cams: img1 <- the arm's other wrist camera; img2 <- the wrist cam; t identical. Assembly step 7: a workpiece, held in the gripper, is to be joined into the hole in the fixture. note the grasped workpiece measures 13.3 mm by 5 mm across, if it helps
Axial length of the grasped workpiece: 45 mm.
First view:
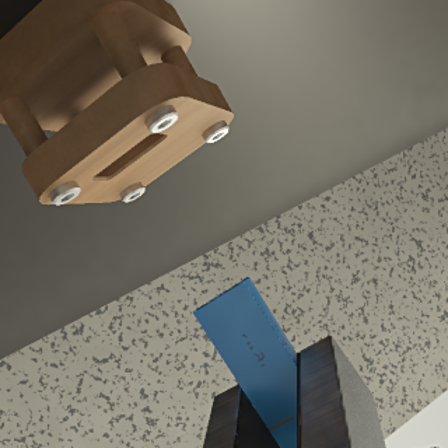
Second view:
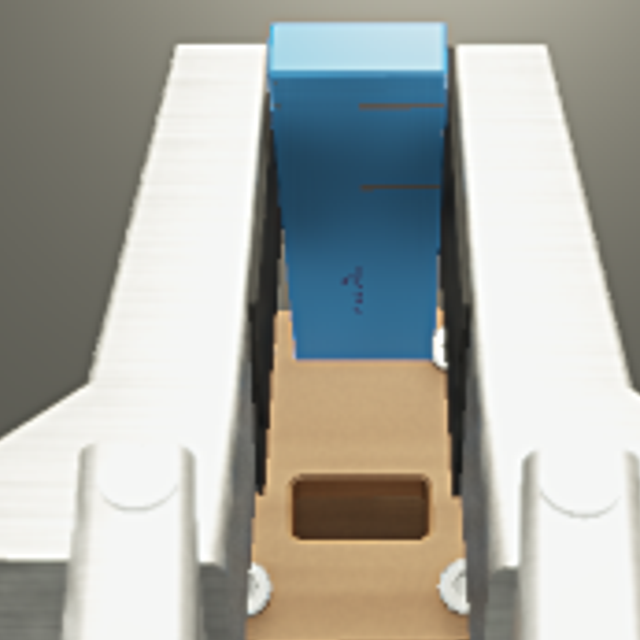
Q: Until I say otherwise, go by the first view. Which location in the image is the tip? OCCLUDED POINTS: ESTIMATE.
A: [220, 293]
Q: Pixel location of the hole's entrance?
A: [129, 157]
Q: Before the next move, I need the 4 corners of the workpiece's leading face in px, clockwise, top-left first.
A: [191, 312], [199, 307], [249, 275], [243, 280]
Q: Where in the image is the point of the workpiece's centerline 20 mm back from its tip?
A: [271, 374]
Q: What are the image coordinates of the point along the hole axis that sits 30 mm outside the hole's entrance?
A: [209, 294]
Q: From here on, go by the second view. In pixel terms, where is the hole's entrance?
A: [360, 507]
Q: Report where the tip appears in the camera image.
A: [364, 338]
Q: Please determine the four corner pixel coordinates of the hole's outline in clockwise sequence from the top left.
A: [291, 478], [428, 477], [430, 538], [291, 539]
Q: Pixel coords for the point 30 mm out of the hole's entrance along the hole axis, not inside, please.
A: [360, 403]
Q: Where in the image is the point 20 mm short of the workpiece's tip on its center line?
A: [361, 227]
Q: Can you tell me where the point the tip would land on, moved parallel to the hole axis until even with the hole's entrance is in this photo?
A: [363, 452]
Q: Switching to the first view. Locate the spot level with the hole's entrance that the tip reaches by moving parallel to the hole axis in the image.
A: [142, 160]
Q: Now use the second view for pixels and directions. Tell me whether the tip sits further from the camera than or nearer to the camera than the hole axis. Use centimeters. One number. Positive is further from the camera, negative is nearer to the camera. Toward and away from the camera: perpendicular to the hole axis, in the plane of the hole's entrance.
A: 0.64
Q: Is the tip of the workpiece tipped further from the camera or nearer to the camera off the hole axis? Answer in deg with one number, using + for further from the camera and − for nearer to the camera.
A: -4
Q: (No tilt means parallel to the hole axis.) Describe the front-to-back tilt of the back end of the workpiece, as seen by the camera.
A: Leaning away from the camera
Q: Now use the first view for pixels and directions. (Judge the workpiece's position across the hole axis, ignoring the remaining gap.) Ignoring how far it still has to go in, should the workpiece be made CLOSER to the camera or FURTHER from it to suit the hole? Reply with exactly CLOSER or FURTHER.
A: CLOSER
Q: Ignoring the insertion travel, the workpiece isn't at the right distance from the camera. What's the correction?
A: Bring it closer to the camera.
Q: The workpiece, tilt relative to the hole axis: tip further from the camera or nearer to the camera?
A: nearer
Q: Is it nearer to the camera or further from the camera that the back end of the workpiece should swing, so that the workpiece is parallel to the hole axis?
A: nearer
